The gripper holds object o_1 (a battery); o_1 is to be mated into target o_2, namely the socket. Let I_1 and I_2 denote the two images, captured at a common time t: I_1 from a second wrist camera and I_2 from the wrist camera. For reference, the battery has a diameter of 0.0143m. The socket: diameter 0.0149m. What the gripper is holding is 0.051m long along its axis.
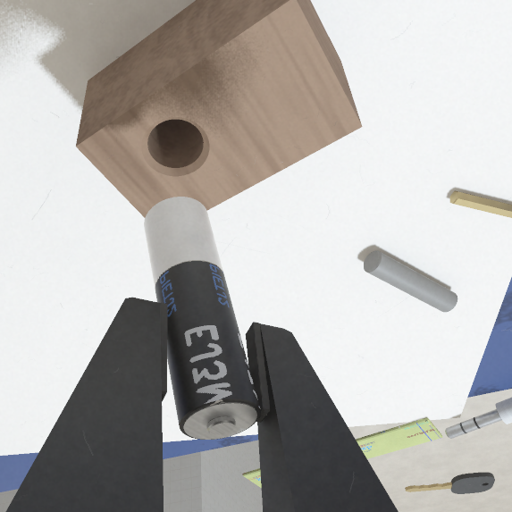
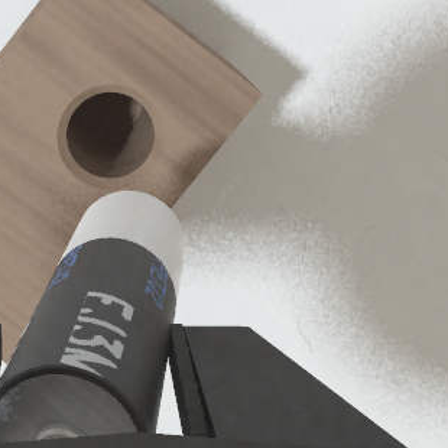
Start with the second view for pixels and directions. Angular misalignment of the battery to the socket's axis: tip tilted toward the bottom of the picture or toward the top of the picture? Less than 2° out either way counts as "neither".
neither
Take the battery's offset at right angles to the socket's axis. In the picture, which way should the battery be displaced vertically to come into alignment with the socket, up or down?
Up
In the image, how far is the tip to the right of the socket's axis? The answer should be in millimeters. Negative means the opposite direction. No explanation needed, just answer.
1.4
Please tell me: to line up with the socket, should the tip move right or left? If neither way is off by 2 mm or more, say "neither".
neither
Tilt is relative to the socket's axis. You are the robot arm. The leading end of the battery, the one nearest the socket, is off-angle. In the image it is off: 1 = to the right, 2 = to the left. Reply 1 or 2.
1
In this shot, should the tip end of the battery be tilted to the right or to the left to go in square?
It should be tilted to the left.
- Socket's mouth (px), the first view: (175,148)
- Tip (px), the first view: (175,220)
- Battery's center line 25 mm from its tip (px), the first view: (195,309)
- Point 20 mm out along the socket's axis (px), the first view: (174,196)
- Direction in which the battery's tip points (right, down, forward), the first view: [-0.15, -0.81, 0.57]
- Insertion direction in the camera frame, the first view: [0.01, -0.79, 0.61]
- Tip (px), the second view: (130,242)
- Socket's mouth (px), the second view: (110,137)
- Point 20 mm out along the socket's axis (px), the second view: (115,169)
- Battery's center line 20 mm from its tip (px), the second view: (110,303)
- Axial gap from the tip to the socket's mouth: 35.5 mm
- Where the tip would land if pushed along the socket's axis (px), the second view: (118,170)
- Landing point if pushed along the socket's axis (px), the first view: (176,128)
